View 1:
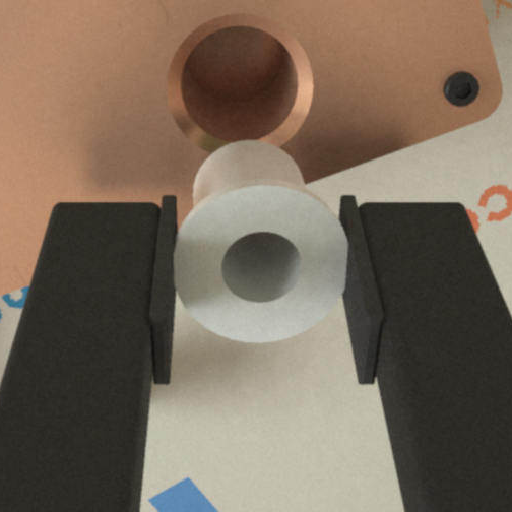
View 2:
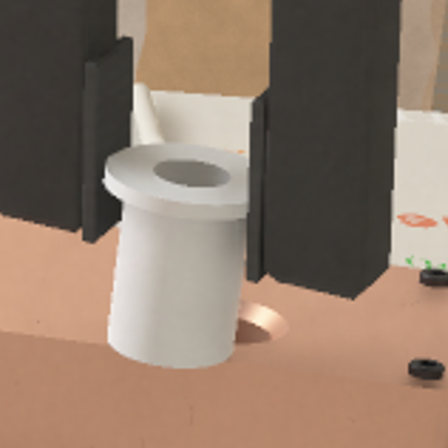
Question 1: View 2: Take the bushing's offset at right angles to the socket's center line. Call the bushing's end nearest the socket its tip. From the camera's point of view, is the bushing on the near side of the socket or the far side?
The near side.

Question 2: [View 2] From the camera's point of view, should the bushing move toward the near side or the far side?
Toward the far side.

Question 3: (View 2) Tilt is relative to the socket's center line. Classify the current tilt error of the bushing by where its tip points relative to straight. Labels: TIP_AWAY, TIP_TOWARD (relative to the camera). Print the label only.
TIP_AWAY

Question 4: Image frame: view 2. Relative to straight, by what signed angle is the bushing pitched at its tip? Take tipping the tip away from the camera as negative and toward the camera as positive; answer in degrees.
-3.8°

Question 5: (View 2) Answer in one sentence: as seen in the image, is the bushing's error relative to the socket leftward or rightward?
Its error is leftward.

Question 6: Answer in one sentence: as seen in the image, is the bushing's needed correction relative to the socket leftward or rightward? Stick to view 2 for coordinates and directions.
Its needed correction is rightward.
